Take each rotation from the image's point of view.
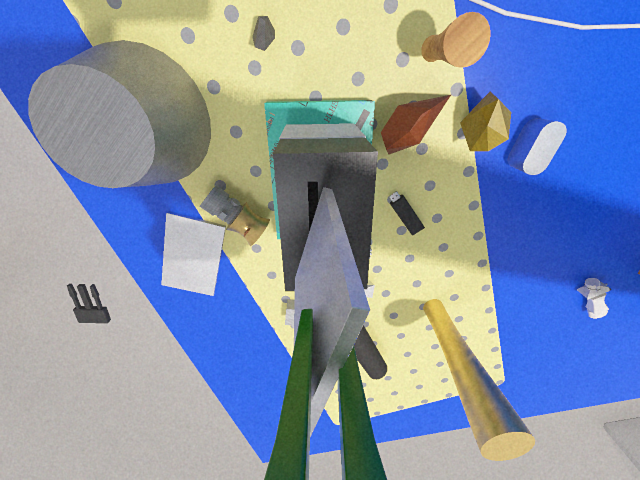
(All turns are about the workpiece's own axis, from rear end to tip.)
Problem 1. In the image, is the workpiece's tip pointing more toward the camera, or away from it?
away
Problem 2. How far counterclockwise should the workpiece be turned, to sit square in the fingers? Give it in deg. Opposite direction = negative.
17.4
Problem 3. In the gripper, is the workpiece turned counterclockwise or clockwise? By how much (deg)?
17.4° clockwise
